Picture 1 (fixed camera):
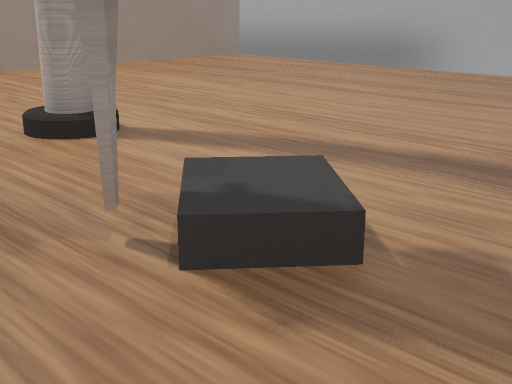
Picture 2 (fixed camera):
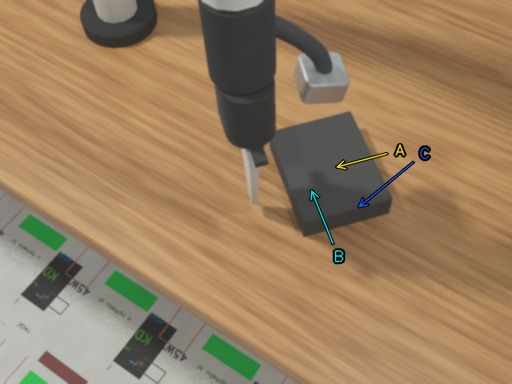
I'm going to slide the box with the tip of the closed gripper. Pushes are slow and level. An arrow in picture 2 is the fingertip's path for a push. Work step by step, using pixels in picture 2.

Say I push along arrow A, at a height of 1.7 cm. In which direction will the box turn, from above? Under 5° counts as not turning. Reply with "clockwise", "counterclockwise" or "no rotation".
Center of mass: (327, 171)
Path: (387, 153) to (337, 166)
The line of the push goes through the center of mass.
That leaves almost no lever to turn it.
Answer: no rotation
